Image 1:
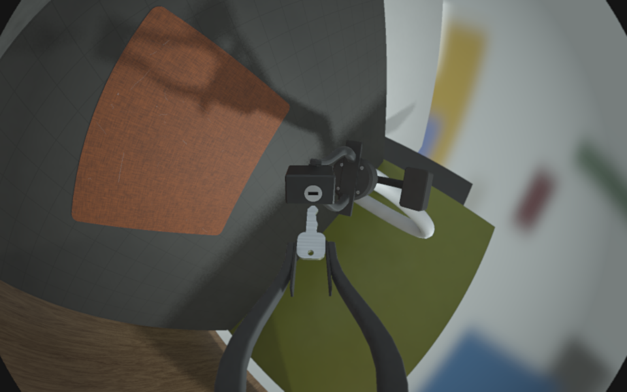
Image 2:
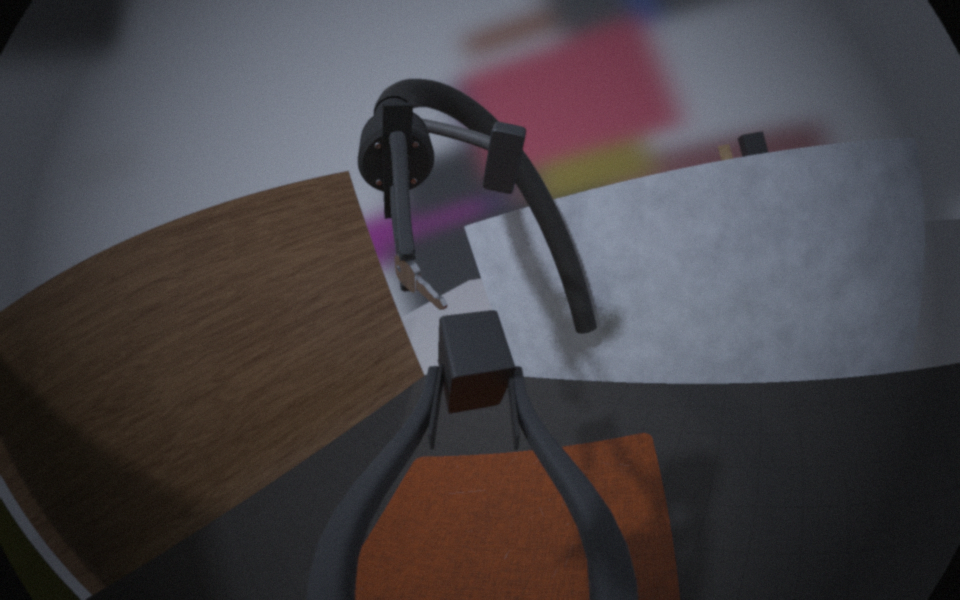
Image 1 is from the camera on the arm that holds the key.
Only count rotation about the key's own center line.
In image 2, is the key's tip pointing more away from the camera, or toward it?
Toward
